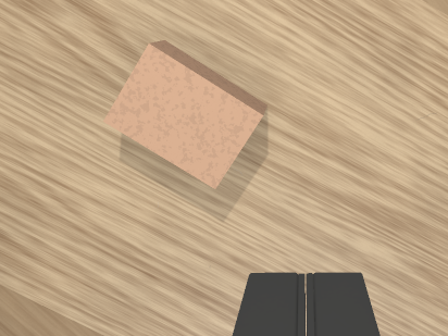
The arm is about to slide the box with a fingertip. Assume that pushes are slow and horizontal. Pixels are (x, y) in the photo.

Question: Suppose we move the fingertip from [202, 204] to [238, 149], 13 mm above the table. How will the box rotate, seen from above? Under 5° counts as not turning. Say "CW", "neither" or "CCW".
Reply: CCW

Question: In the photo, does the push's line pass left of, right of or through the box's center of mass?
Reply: Right of it

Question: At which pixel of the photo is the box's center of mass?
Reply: [189, 112]
